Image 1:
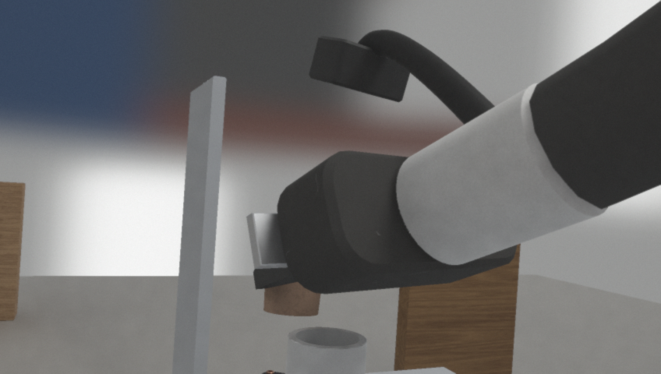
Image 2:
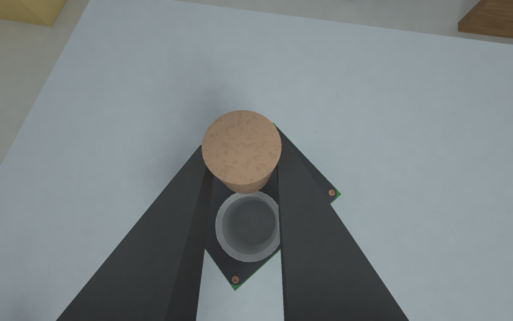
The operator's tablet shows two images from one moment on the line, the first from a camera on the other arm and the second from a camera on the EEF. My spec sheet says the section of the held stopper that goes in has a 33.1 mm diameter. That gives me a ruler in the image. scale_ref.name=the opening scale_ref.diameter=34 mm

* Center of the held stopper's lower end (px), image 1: (290, 311)
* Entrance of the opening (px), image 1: (327, 336)
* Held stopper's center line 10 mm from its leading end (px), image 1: (292, 294)
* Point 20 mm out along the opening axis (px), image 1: (330, 299)
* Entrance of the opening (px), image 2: (249, 224)
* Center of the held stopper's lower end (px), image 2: (245, 168)
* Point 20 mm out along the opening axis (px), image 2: (245, 226)
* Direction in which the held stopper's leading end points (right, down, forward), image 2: [0.00, 0.30, 0.95]
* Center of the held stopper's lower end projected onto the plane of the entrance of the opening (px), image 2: (246, 170)
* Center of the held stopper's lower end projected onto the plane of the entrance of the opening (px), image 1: (290, 322)

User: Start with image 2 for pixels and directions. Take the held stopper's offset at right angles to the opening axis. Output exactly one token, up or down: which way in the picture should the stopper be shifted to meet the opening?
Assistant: down

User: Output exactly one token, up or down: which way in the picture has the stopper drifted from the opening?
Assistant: up

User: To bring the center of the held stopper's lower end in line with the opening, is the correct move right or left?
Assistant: Right

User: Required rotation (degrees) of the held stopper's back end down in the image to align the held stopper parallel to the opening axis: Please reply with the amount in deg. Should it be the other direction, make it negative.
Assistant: 3

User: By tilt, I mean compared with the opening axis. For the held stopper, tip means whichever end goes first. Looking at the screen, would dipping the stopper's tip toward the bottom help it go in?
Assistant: No

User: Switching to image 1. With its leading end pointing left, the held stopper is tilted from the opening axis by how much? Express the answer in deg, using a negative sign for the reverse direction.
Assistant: 1
